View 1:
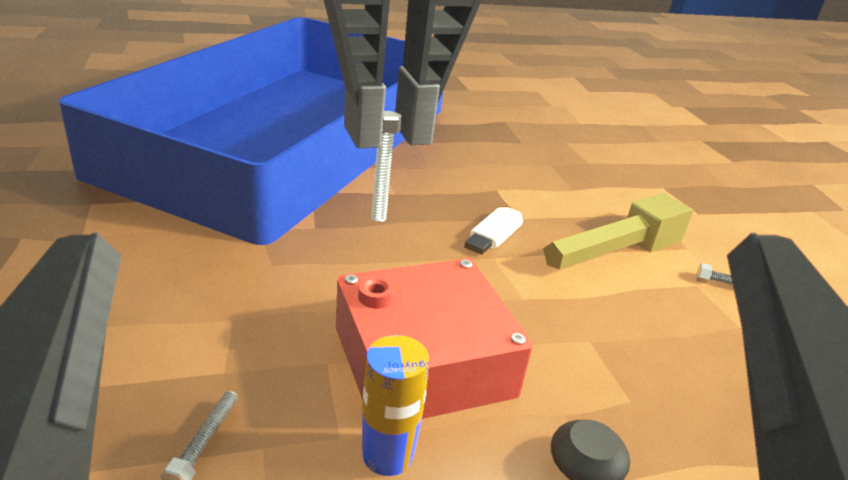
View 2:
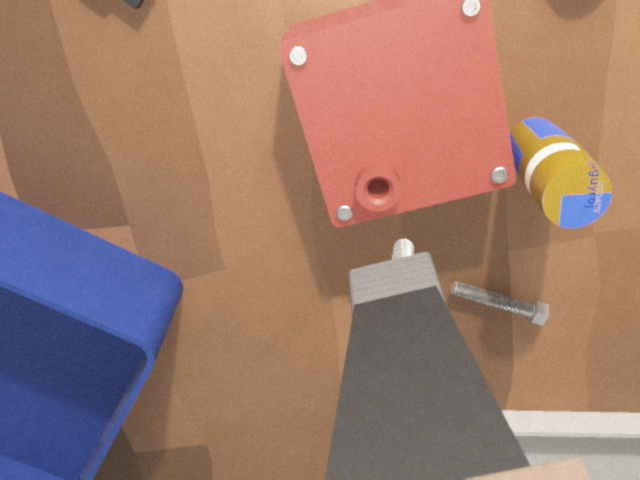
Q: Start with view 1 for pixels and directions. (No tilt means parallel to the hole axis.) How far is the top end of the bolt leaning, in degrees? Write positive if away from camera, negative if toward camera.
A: +7.4°
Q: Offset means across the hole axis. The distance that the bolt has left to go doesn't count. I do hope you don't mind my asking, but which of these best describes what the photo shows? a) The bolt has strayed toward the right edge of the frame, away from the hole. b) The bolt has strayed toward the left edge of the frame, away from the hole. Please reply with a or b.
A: b
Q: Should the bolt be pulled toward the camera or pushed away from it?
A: pushed
